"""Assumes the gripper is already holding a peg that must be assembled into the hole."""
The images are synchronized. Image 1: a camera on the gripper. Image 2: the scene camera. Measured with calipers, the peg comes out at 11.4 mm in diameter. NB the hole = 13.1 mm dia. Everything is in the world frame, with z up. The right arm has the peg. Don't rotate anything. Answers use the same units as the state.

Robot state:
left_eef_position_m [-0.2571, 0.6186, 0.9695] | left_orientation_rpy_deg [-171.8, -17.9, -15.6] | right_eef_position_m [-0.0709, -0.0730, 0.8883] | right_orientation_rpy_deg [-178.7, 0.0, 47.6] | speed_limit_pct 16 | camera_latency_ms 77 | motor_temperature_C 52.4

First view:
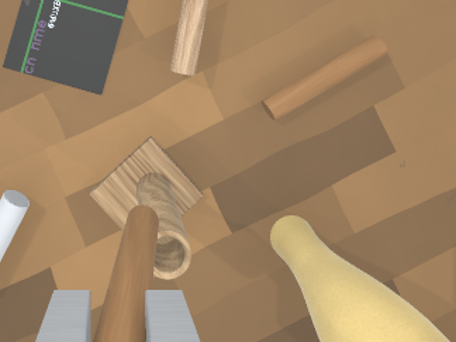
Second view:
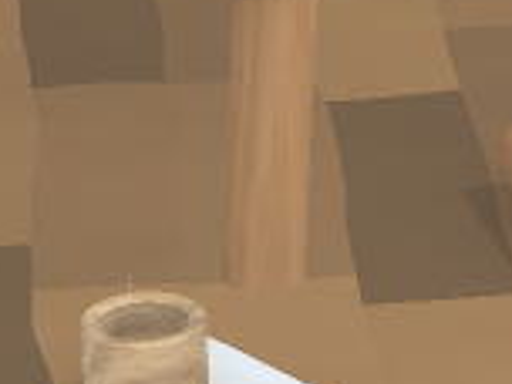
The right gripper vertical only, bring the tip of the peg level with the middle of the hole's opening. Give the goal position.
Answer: [-0.0709, -0.0730, 0.8846]
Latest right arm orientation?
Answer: [-178.7, 0.0, 47.6]
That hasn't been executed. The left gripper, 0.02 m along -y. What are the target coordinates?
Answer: [-0.2571, 0.5986, 0.9695]
